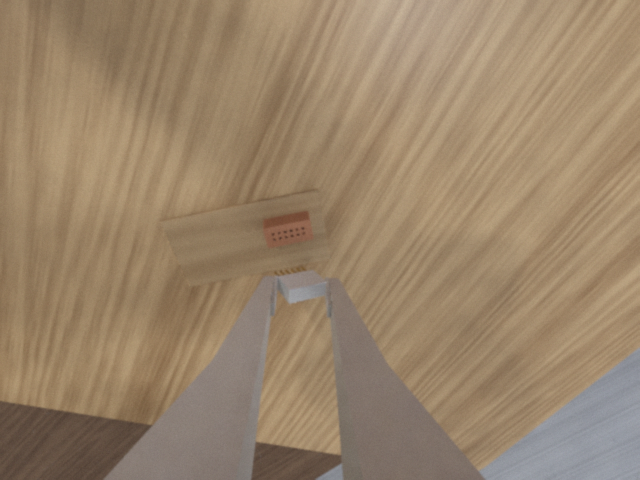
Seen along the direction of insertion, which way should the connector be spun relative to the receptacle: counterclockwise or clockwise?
It should be spun counterclockwise.
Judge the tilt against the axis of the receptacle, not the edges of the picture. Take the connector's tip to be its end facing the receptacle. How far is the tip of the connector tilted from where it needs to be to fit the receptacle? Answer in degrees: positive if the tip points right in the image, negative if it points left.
-22°
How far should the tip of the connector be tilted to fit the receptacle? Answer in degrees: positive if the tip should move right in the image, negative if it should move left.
+22°
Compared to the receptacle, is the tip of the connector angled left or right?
Left.
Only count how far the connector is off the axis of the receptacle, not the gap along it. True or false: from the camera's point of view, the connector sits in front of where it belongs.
False
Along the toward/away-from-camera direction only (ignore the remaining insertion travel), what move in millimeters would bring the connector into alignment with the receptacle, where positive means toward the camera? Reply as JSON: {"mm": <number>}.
{"mm": 17.8}
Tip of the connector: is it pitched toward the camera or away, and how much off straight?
Away, 9°
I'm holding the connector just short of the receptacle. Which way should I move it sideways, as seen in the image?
Right.
